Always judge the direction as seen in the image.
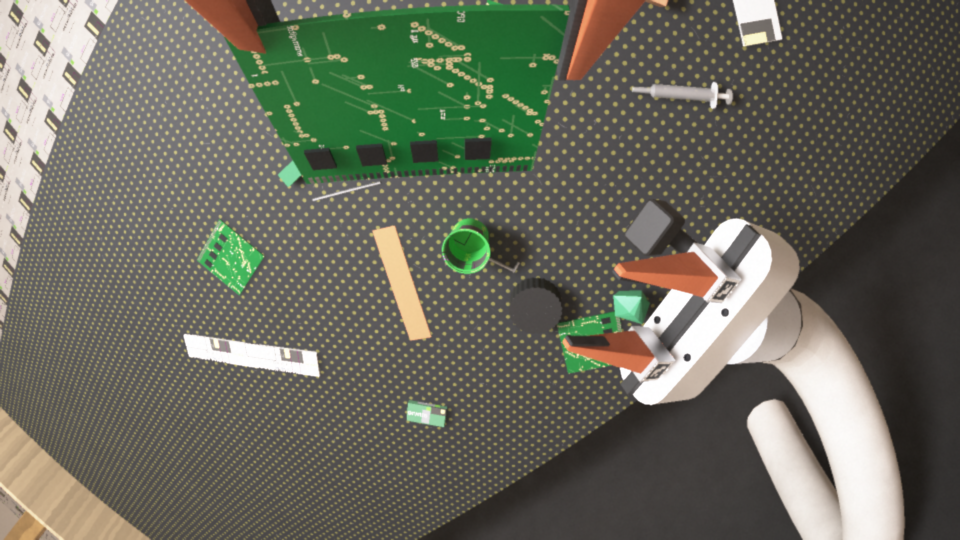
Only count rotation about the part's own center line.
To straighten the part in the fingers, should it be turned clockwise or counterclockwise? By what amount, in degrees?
5 degrees clockwise
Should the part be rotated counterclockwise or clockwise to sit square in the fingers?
Clockwise
